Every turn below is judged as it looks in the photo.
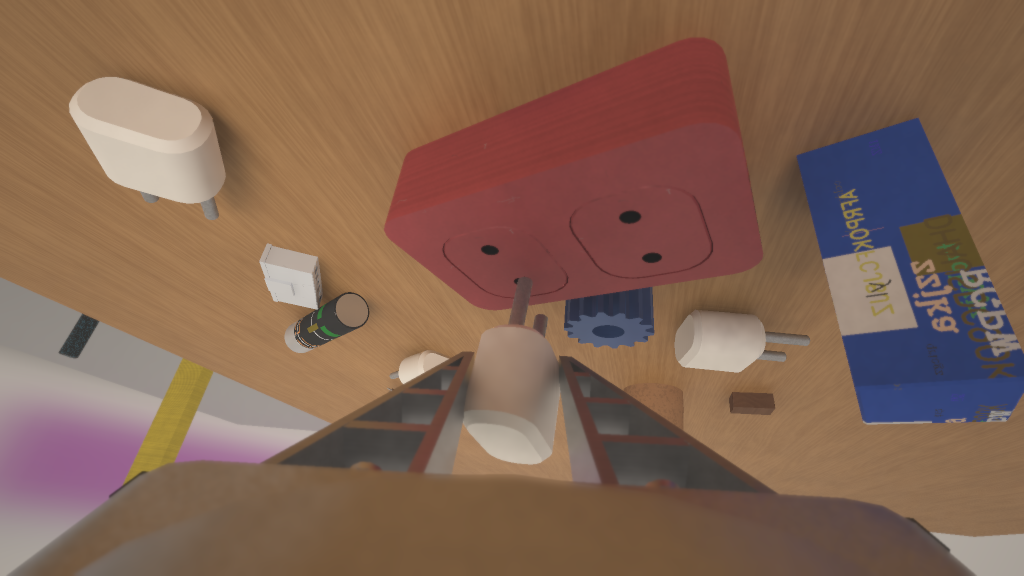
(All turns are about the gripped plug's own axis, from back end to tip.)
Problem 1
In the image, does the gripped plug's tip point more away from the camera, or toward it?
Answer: Away

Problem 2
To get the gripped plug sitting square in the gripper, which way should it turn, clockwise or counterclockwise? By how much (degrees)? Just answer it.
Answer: 18.1° clockwise
